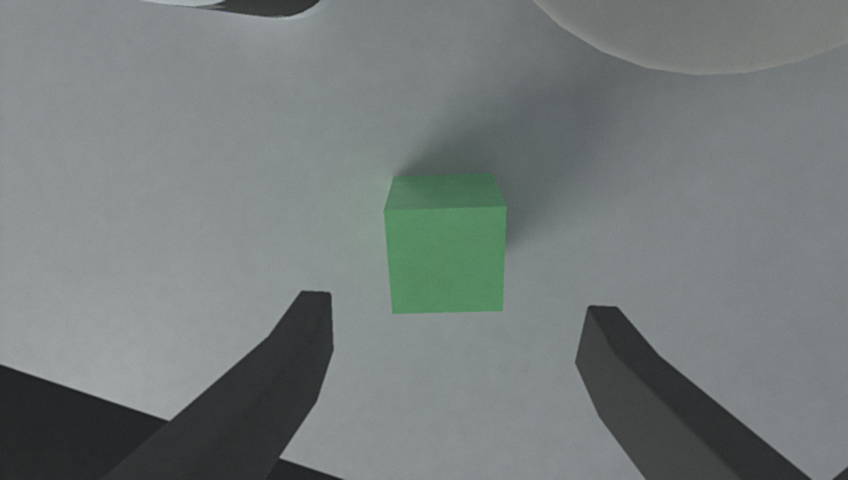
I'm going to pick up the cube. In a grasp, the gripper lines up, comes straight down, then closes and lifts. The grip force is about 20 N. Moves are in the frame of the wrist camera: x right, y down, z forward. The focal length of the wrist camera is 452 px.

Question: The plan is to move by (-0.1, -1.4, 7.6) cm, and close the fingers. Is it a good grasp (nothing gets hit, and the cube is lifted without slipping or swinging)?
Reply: Yes.

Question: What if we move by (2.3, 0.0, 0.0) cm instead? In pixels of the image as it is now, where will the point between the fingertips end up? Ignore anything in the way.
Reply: (544, 329)
